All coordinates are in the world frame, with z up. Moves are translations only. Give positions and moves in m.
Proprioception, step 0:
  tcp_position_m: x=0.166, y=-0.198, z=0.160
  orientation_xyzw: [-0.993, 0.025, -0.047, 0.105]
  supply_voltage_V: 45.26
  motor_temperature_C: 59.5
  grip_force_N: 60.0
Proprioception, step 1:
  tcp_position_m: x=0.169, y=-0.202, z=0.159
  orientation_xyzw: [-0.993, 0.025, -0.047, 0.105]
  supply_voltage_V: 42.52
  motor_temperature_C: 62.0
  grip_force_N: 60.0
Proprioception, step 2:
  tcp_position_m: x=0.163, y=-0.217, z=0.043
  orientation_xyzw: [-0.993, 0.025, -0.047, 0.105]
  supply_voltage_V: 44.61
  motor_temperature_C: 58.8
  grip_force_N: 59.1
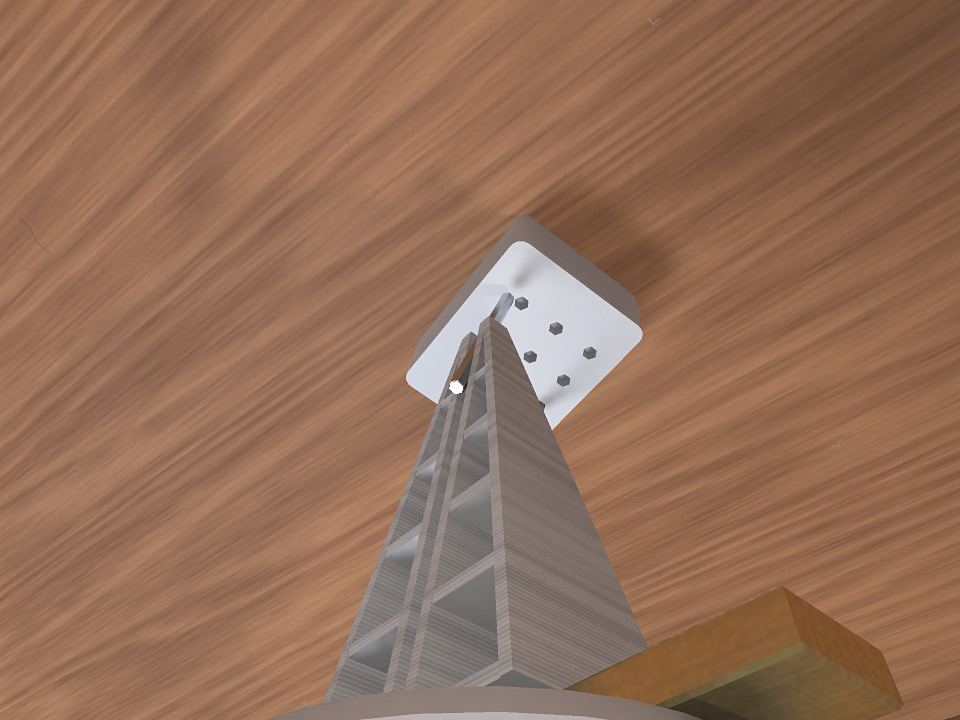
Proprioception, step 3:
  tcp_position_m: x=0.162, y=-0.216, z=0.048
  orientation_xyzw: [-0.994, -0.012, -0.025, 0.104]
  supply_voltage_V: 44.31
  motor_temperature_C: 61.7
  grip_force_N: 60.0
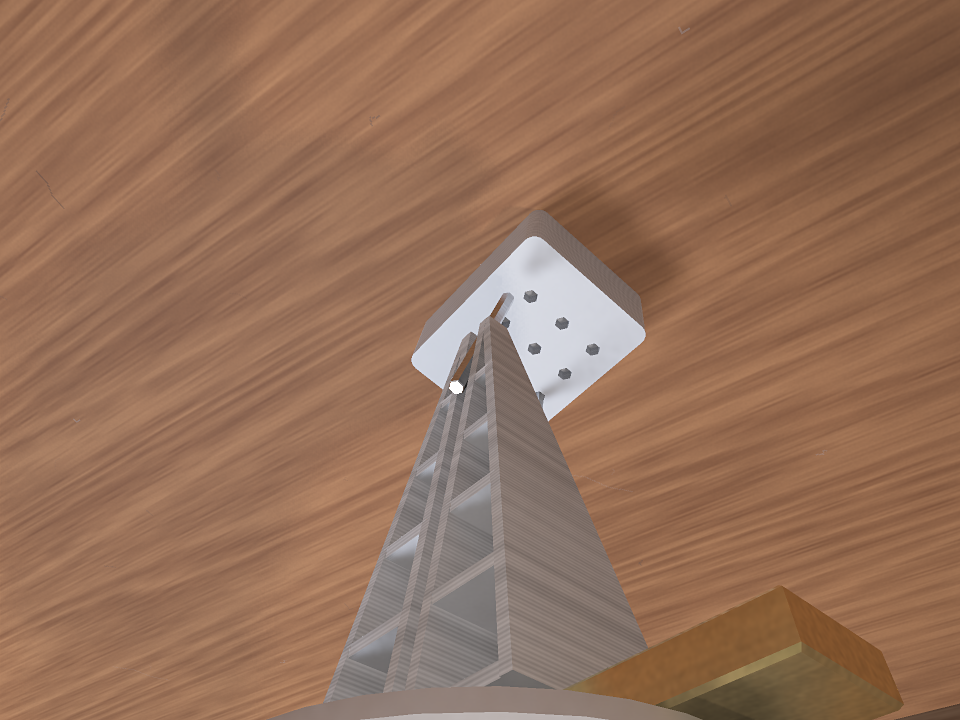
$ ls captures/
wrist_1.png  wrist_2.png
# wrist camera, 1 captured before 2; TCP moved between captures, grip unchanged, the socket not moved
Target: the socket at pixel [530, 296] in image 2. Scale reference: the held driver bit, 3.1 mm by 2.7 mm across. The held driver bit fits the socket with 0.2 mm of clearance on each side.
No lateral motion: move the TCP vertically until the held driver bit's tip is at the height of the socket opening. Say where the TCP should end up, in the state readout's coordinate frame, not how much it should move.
x=0.162, y=-0.216, z=0.039
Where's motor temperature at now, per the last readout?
61.7 C
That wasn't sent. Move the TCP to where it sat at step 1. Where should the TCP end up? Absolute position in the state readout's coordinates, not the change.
x=0.169, y=-0.202, z=0.159
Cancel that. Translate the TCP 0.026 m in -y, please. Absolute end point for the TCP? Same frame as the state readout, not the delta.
x=0.162, y=-0.242, z=0.048
